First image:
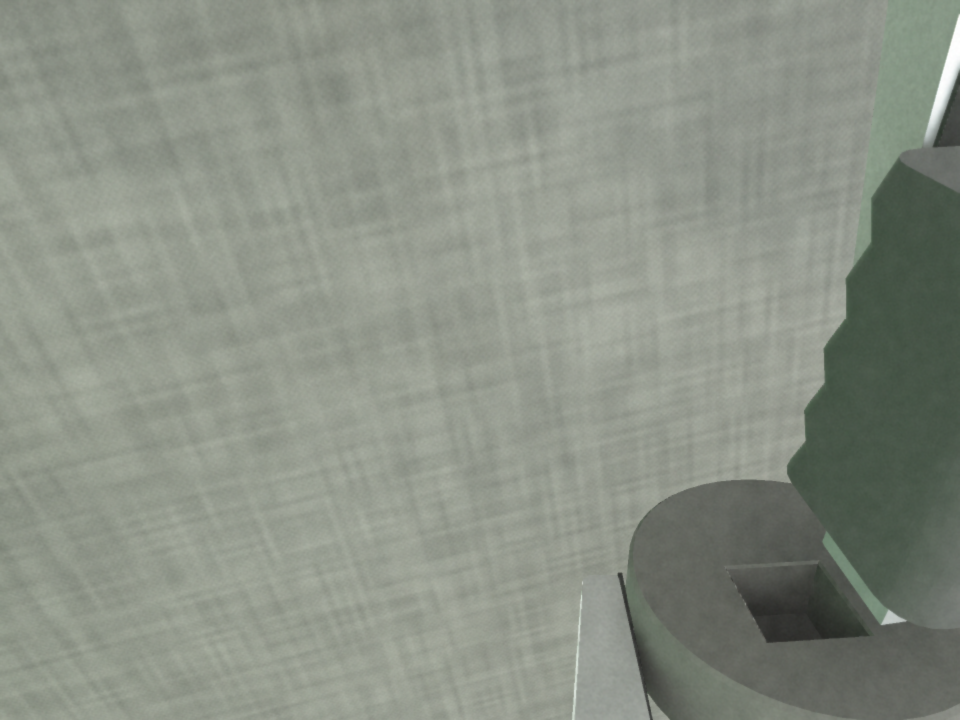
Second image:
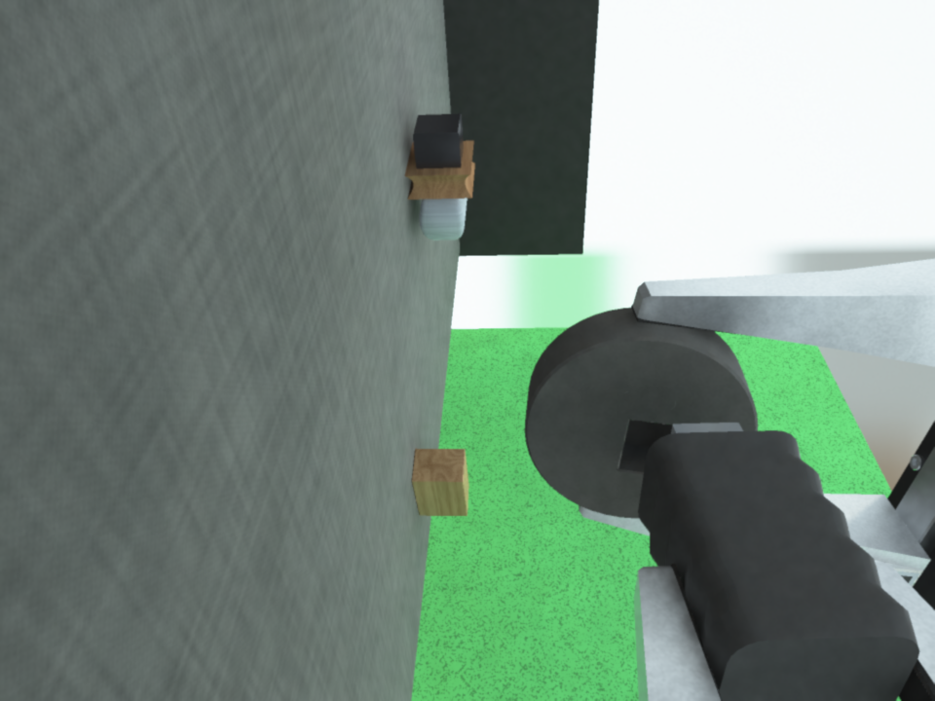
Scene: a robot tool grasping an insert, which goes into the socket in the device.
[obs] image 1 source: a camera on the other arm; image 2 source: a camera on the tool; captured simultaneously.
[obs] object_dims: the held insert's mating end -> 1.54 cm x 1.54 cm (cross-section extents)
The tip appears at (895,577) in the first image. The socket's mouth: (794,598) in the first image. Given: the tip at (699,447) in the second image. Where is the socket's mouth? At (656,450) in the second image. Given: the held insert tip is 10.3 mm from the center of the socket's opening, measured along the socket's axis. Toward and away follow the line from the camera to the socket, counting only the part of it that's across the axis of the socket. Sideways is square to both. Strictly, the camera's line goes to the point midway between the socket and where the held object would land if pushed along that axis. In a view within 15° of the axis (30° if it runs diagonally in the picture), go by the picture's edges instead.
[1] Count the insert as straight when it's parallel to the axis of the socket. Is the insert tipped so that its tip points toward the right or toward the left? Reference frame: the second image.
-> Its tip points toward the left.
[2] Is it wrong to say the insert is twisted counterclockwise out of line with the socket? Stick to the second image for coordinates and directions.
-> No
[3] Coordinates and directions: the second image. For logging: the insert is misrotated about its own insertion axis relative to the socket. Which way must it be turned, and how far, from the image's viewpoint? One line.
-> clockwise 5 degrees
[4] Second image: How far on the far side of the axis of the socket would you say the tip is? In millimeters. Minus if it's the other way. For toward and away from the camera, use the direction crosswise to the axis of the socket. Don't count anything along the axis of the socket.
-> -7.3
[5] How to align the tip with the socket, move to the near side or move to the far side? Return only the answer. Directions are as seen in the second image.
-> Far side
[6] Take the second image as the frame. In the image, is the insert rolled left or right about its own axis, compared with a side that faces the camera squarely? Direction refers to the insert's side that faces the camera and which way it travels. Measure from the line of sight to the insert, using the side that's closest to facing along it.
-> Right
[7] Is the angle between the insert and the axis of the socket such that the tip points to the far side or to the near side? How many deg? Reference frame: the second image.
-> 3° to the near side
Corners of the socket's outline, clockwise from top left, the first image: (727,567), (818,562), (870,633), (767,640)
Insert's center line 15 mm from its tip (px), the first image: (929,506)
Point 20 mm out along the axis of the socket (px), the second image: (664,503)
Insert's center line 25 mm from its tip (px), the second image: (735,525)
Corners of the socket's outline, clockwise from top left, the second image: (629,420), (695,429), (681,478), (618,470)
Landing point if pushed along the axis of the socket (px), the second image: (693,421)
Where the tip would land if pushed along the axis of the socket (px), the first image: (880,627)
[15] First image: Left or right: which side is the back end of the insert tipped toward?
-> Right
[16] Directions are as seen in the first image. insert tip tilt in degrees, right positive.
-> -5
